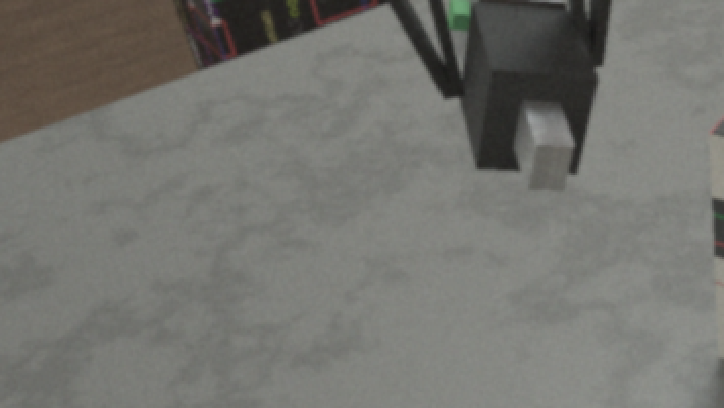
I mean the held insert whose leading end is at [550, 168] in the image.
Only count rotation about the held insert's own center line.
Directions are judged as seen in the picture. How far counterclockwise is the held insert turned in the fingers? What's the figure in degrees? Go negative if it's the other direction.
-19

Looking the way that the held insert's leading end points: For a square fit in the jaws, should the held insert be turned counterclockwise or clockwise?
clockwise

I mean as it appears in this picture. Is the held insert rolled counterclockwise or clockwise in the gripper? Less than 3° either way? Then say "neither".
clockwise

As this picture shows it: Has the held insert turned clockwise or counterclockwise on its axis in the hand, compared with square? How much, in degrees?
clockwise, 19°
